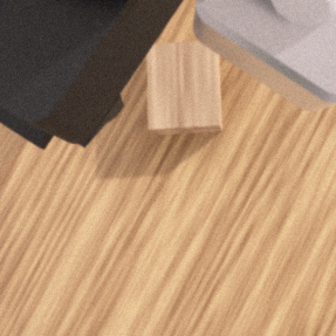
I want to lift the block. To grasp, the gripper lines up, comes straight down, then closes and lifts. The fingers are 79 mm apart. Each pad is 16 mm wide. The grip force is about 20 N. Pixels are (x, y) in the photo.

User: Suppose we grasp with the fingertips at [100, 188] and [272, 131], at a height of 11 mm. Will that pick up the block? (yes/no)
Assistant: no
